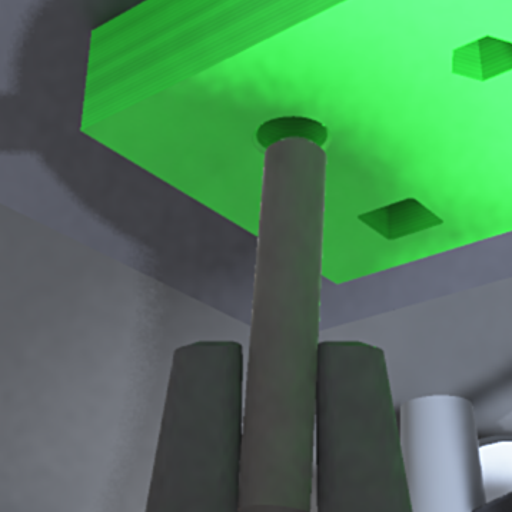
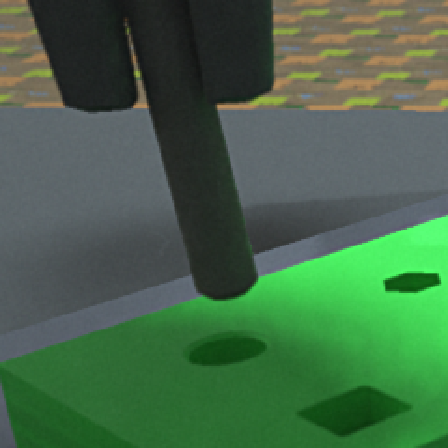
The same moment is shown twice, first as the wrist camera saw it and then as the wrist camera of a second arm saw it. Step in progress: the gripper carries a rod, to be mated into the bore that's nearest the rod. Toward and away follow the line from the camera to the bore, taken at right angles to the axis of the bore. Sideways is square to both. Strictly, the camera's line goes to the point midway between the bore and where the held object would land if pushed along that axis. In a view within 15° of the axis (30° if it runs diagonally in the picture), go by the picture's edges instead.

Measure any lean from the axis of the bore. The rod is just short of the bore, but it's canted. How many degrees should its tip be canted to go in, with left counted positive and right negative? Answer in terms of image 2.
+3°
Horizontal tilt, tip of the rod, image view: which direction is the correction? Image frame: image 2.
Left
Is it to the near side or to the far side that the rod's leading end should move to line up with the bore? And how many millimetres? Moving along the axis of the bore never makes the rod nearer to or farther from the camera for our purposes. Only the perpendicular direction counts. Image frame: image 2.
near side, 4.9 mm
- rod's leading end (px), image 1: (296, 148)
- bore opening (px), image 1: (291, 139)
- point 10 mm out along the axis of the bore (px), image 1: (292, 216)
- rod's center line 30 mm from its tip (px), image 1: (278, 421)
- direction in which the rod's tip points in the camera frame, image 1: [0.06, -0.88, 0.46]
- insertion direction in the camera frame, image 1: [0.00, -0.89, 0.46]
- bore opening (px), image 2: (226, 347)
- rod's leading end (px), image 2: (229, 292)
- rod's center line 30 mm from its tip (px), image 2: (162, 26)
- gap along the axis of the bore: 4.5 mm
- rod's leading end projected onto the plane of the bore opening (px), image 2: (236, 329)
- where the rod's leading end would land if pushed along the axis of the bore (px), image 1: (295, 113)
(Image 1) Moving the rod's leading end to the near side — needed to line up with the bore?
no
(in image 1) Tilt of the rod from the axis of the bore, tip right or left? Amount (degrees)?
right, 3 degrees
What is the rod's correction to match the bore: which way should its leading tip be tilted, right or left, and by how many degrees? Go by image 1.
Left, 3 degrees
